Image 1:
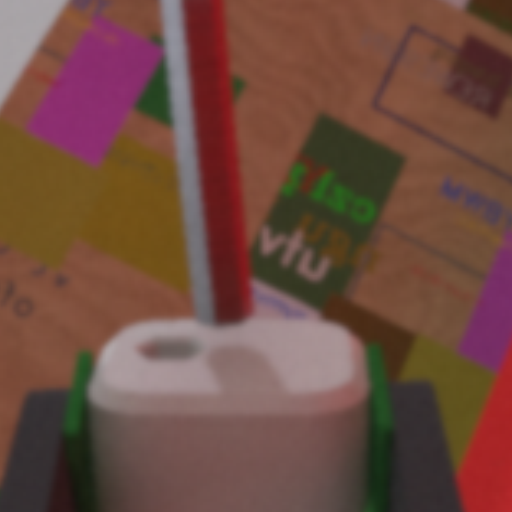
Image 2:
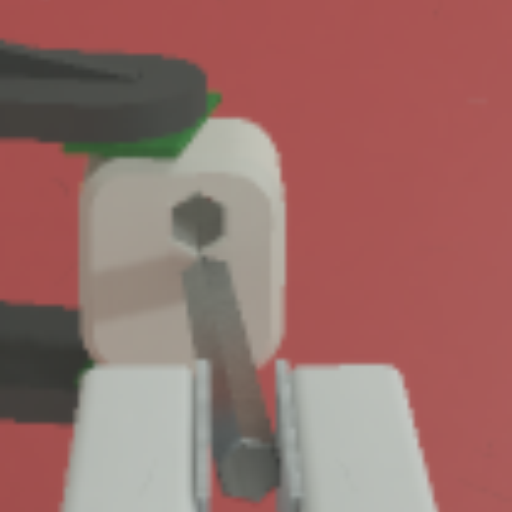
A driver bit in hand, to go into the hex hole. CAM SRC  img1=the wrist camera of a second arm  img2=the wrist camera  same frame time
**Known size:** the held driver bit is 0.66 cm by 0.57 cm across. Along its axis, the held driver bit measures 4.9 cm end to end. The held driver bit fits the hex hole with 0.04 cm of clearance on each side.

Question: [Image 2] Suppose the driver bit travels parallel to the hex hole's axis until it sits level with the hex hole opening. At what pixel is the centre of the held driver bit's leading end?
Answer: (206,270)
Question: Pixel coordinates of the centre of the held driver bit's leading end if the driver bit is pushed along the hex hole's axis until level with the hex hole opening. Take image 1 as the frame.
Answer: (226,343)
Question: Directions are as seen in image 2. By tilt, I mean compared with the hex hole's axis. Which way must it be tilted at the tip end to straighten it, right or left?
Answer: right
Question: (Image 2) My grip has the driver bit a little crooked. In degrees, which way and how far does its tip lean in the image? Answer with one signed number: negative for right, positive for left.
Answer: 4°
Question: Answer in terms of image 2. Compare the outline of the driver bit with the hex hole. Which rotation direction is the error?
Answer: Counterclockwise
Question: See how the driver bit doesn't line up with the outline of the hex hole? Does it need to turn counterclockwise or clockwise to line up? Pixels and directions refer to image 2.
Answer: clockwise
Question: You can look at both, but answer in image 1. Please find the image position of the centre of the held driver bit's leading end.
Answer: (226,321)
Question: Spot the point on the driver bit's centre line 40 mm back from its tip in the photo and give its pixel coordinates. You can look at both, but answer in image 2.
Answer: (239,426)
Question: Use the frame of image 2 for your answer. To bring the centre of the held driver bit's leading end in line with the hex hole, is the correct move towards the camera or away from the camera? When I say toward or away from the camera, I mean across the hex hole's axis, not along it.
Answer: Towards
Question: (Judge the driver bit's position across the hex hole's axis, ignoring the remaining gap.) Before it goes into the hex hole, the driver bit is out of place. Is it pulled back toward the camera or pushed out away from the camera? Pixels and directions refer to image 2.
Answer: Pushed out
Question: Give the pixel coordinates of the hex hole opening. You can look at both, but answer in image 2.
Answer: (197,224)
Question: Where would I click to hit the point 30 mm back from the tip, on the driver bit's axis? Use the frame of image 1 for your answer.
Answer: (197,50)
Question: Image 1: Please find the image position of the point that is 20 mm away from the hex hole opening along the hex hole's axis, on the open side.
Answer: (164,171)
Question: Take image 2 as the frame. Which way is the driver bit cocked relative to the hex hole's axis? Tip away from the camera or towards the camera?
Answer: Away
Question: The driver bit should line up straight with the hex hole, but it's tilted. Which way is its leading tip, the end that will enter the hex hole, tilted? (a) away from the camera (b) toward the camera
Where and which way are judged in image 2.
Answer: a
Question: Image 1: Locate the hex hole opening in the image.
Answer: (171,347)
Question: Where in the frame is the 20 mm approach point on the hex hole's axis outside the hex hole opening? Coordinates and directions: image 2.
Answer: (197,296)
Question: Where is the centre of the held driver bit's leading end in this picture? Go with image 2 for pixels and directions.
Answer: (206,279)
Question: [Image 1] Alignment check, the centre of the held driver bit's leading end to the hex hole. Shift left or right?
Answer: Left
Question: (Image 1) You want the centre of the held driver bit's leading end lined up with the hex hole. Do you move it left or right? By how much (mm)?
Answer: Left, 6.2 mm
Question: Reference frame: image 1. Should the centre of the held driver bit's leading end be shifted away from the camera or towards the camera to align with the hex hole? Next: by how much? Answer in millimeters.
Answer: Towards, 0.6 mm
